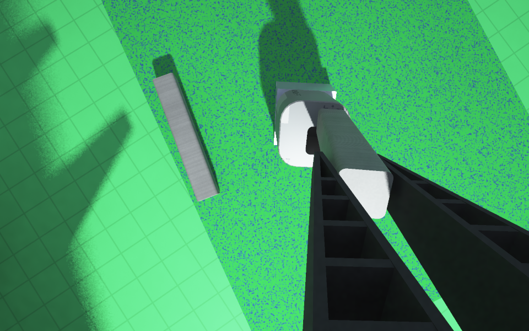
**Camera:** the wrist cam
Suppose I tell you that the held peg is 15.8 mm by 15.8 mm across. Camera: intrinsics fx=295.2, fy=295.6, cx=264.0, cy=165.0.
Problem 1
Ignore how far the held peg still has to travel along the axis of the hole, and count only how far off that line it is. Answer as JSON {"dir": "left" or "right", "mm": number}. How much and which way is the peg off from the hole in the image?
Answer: {"dir": "right", "mm": 4.7}

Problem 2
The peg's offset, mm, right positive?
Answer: 4.7 mm

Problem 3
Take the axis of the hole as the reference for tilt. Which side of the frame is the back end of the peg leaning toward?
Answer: Left

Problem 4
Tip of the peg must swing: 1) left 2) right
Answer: 1

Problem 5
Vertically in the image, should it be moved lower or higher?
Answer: Lower
